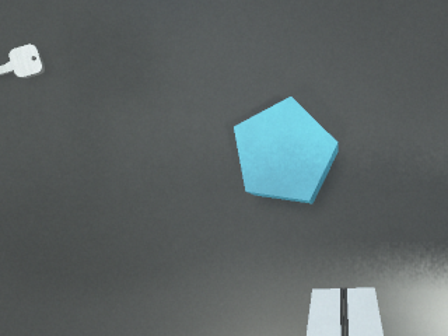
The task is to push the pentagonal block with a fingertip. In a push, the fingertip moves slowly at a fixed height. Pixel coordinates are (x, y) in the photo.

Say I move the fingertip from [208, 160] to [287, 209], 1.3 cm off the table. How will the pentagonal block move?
It slides, and turns counterclockwise by about 40° (seen from above).
